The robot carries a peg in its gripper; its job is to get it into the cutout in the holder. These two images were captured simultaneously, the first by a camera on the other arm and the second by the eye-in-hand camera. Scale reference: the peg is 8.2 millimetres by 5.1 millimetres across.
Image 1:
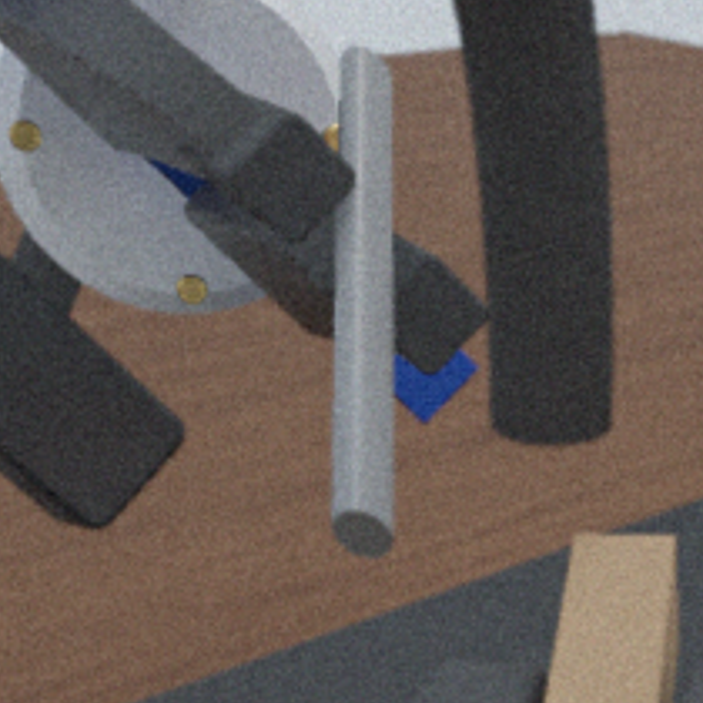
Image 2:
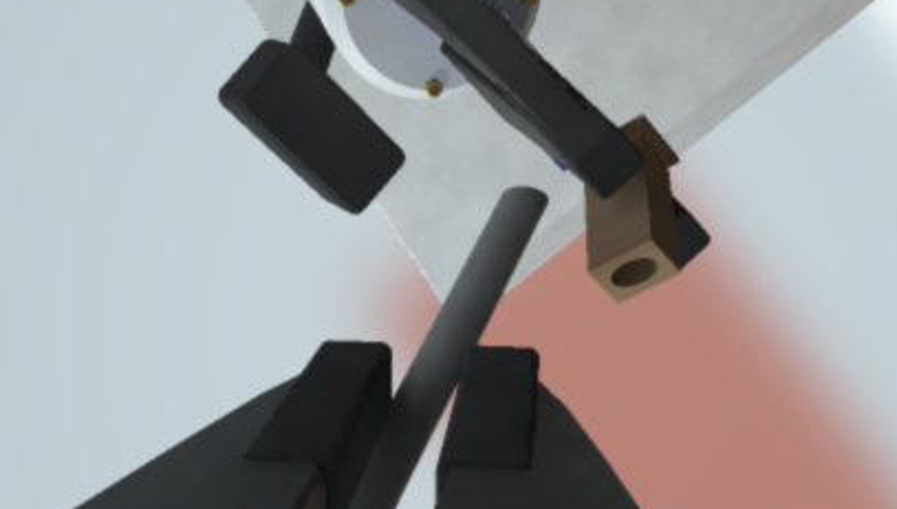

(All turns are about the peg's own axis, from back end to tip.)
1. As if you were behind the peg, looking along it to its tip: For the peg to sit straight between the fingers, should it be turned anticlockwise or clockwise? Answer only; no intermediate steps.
Clockwise
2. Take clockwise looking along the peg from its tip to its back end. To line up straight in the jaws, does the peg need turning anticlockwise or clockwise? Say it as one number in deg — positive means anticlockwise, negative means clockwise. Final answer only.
27
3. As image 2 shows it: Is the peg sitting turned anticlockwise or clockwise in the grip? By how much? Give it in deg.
Anticlockwise, 27°
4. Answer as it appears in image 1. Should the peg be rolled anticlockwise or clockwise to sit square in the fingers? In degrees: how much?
Anticlockwise, 27°
